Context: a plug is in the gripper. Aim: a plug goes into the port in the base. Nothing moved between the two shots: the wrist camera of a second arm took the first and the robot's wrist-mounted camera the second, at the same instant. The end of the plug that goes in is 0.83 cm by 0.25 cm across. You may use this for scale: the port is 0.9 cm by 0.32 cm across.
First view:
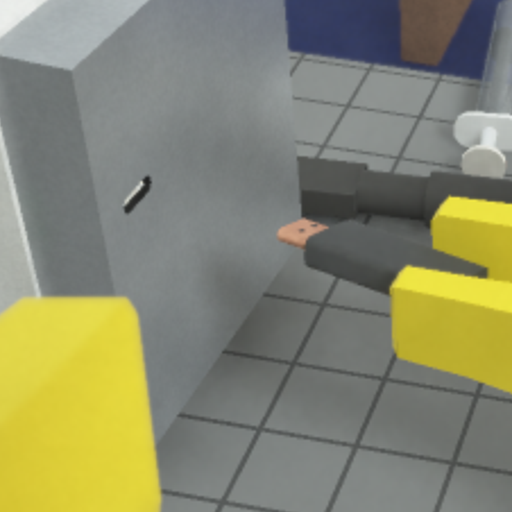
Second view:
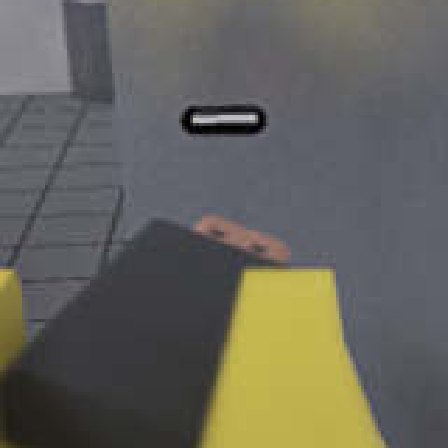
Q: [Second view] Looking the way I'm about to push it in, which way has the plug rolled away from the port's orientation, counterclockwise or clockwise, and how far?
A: Clockwise, 19°.
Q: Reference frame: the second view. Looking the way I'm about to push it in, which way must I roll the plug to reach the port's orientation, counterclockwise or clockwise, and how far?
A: Counterclockwise, 19°.
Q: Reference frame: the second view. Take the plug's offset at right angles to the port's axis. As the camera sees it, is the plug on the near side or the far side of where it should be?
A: the far side
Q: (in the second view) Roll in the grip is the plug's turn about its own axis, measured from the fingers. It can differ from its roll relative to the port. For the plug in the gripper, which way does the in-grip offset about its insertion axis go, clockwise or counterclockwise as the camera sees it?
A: clockwise
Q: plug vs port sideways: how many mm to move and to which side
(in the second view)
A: 5 mm, left
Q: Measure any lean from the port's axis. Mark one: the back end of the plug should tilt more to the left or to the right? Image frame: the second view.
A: right
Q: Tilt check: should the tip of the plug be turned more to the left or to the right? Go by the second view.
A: left
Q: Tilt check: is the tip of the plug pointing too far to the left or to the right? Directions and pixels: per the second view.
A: right
